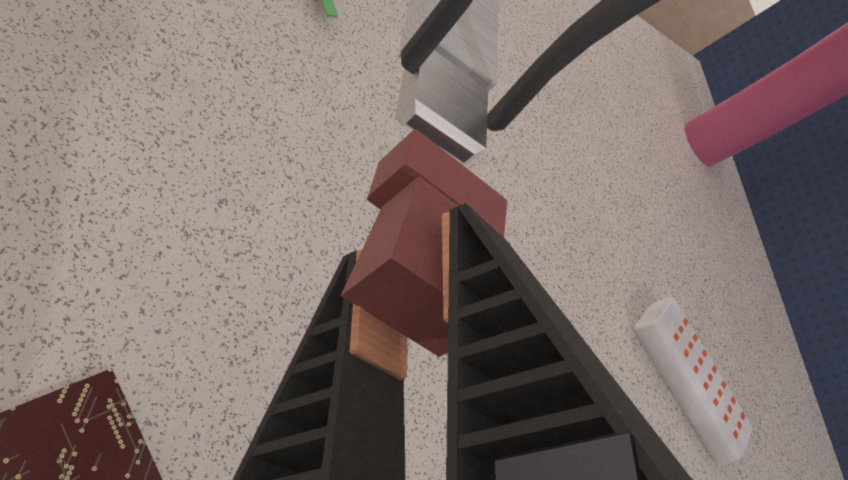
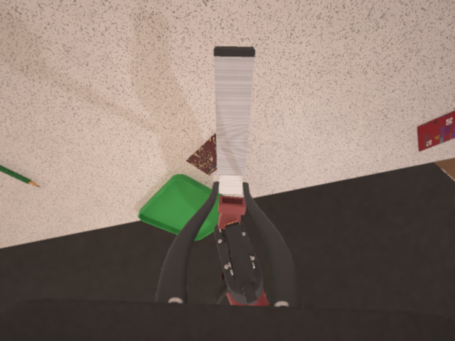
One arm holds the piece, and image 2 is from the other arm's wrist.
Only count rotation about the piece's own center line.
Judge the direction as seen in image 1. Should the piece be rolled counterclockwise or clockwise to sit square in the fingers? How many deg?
15 deg clockwise

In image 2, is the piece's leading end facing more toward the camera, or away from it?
toward
